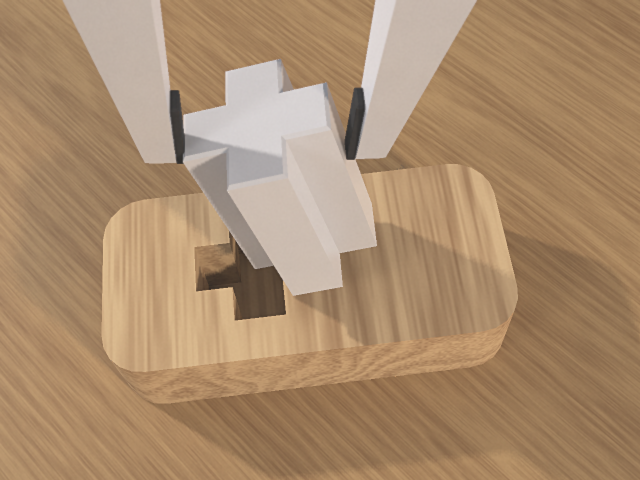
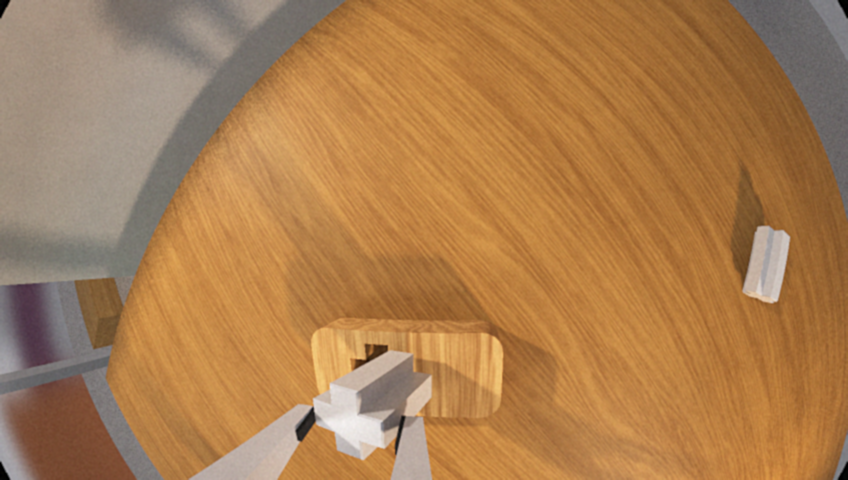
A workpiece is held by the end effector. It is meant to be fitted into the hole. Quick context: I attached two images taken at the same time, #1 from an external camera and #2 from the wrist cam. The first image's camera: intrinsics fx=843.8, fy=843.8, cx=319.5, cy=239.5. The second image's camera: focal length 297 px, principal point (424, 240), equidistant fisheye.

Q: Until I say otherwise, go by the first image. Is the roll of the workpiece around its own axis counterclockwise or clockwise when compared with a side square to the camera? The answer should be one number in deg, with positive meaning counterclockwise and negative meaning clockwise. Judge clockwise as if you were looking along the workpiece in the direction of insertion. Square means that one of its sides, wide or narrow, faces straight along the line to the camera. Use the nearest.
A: -19

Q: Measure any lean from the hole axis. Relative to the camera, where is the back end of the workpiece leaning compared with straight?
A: Away from the camera

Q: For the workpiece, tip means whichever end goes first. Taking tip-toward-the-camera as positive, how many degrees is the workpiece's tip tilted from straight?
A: 4 degrees

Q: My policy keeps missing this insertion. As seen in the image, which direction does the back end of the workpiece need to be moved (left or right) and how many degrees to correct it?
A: Right, 11 degrees

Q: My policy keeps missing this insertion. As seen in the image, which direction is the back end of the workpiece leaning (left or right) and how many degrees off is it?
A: Left, 11 degrees

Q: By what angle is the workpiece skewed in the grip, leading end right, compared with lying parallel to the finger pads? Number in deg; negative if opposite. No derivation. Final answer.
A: 18

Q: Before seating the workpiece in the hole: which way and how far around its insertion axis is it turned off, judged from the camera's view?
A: clockwise 2°

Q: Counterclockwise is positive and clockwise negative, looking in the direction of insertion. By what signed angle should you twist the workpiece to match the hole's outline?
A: +2°
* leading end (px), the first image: (314, 237)
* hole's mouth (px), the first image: (255, 261)
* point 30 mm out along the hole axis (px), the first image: (242, 208)
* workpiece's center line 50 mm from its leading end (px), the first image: (258, 129)
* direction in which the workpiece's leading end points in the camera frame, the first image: [0.25, 0.49, 0.84]
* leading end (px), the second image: (402, 380)
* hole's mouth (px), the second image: (378, 371)
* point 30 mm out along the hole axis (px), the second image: (359, 394)
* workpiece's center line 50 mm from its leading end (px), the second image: (350, 420)
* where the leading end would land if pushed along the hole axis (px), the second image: (406, 373)
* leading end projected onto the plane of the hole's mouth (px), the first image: (316, 254)

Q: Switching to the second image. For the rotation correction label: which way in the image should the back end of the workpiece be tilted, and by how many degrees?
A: Right, 11°

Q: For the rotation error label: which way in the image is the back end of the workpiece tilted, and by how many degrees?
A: Left, 11°
